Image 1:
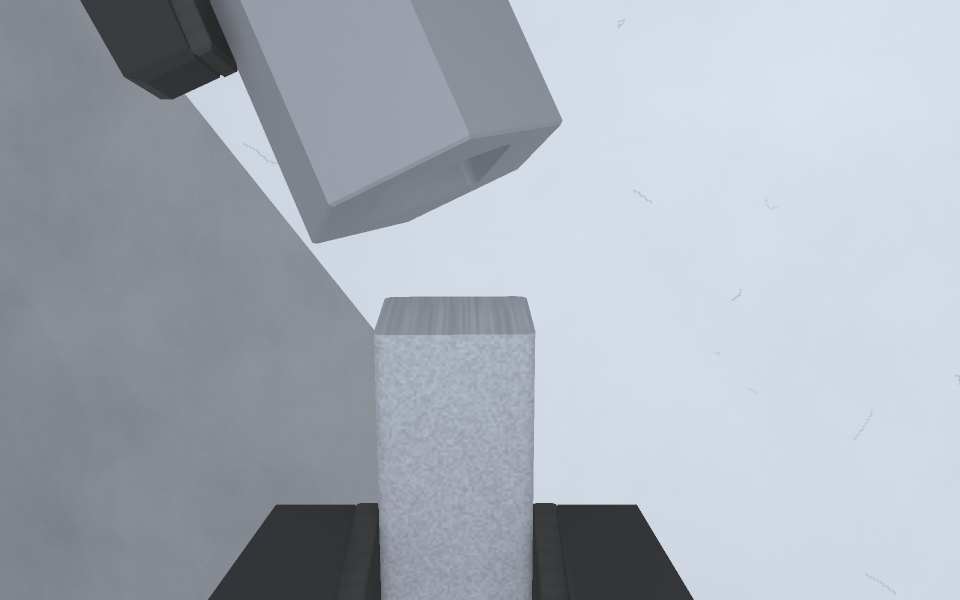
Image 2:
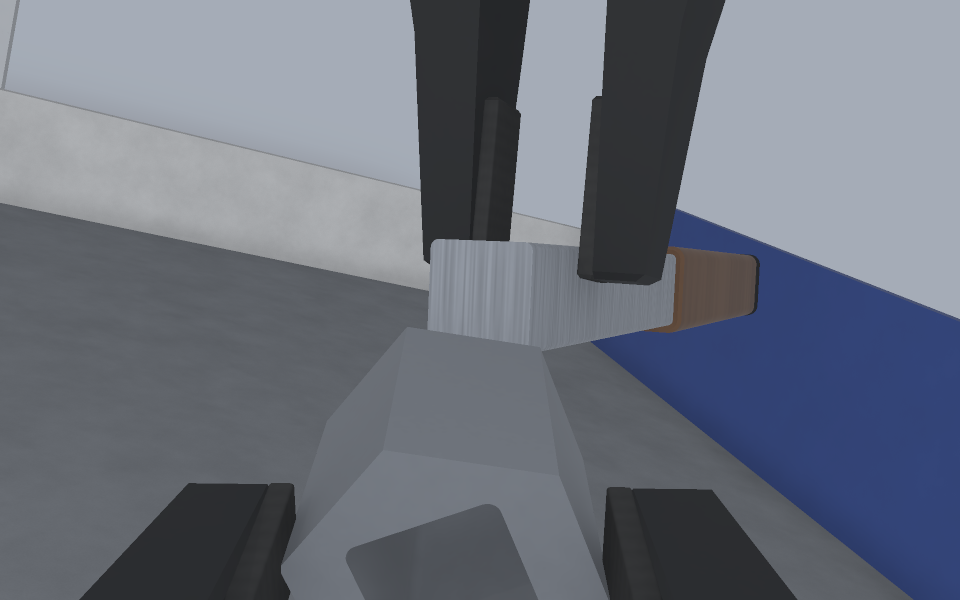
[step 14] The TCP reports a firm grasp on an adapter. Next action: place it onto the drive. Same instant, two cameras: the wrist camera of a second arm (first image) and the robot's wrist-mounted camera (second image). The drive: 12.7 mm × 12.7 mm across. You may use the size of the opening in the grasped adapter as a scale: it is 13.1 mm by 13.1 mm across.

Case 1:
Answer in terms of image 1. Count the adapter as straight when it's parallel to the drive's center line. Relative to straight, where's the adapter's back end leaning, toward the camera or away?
It's leaning away from the camera.

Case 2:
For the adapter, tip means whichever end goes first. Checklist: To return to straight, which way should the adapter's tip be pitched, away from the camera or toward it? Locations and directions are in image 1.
The tip should be pitched 19° away from the camera.

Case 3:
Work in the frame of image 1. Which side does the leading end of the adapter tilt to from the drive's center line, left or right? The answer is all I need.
Right

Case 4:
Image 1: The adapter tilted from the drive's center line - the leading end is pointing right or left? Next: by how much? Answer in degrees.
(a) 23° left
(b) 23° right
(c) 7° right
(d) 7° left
b

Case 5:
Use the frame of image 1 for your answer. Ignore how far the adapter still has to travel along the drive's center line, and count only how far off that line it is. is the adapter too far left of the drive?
yes

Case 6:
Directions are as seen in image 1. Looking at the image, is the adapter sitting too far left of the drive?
Yes

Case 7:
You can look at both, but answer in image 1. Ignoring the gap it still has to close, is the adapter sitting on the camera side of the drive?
No

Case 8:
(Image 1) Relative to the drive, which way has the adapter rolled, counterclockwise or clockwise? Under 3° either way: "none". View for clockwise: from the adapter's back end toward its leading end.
Counterclockwise

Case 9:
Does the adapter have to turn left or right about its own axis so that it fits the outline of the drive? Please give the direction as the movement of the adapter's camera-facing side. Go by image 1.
Left
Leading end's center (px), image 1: (435, 186)
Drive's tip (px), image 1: (455, 314)
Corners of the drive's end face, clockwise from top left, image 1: (385, 296), (526, 296), (536, 334), (372, 335)
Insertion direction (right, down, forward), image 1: [0.00, 0.97, 0.24]
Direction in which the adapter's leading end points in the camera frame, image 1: [0.40, 0.91, -0.07]
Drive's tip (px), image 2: (478, 296)
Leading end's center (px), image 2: (455, 438)
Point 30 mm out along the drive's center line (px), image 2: (338, 303)
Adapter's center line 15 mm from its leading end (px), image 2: (452, 514)
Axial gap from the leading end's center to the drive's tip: 8.9 mm
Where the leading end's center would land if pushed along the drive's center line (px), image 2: (489, 426)
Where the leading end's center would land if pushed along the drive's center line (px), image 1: (436, 276)

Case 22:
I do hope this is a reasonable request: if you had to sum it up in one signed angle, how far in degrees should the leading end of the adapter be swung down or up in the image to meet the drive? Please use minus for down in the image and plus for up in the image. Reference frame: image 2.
-22°
